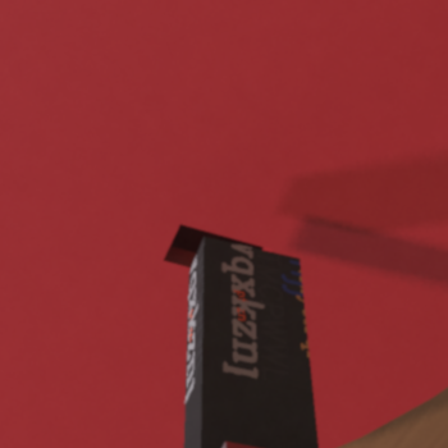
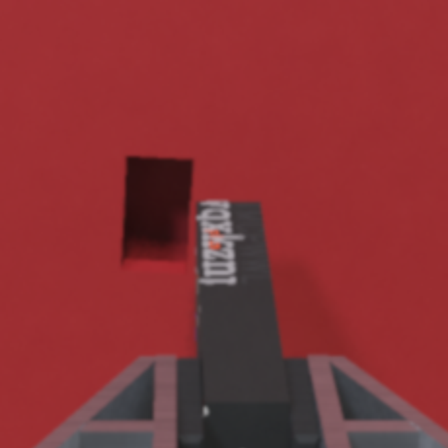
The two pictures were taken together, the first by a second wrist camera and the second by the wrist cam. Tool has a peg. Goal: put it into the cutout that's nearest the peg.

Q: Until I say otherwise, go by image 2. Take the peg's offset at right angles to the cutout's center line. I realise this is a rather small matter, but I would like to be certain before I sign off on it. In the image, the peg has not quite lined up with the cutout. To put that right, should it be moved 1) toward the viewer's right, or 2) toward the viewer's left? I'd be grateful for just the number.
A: 2
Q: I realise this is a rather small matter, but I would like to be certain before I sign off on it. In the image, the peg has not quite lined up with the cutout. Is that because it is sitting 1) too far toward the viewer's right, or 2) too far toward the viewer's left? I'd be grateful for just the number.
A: 1
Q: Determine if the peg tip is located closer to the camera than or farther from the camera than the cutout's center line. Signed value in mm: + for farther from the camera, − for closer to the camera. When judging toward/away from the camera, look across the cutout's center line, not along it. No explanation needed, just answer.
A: 1.6
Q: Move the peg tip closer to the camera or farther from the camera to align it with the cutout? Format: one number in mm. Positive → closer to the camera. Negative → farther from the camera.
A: 1.6
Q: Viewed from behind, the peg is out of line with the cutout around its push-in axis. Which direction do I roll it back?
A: Clockwise
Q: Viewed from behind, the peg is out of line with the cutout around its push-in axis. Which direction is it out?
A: Counterclockwise
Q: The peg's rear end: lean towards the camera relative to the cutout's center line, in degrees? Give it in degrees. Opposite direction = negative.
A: 0
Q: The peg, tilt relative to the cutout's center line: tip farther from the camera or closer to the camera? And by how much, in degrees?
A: 0°
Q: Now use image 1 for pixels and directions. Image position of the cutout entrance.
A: (217, 255)
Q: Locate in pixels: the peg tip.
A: (244, 265)
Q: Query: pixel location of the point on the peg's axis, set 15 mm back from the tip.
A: (247, 353)
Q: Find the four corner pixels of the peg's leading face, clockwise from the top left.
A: (203, 236), (299, 258), (282, 293), (189, 272)
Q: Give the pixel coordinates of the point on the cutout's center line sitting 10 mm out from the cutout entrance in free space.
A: (217, 306)
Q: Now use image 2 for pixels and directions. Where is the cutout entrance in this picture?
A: (156, 215)
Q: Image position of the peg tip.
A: (227, 258)
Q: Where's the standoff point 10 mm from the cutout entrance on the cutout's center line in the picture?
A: (156, 249)
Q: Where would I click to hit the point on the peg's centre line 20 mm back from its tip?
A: (234, 339)
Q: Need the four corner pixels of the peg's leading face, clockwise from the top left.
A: (196, 201), (260, 201), (257, 313), (195, 313)
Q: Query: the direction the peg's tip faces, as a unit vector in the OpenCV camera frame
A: [0.00, -0.42, 0.91]
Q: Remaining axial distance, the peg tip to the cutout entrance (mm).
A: 9.3 mm
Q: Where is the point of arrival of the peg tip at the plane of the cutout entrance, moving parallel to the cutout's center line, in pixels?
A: (224, 226)
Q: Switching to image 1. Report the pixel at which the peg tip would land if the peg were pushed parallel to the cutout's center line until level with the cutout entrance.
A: (242, 219)
